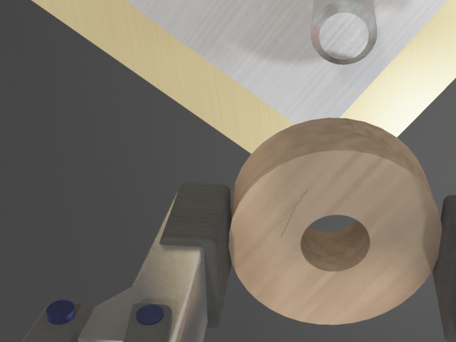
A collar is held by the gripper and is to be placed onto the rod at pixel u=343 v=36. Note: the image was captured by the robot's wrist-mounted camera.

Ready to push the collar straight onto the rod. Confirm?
Not yet. Swing the collar's tail end 5 degrees to the left, pivoting on its leading end. Move the collar 3.1 mm to the right and 40.2 mm toward the viewer. Then push it straight on.
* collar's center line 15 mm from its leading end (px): [335, 242]
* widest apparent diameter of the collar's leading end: 196 px
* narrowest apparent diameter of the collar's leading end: 164 px
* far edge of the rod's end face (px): [343, 59]
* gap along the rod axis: 5.6 mm
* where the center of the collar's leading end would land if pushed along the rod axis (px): [330, 193]
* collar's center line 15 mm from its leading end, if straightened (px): [329, 242]
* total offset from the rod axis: 40.3 mm
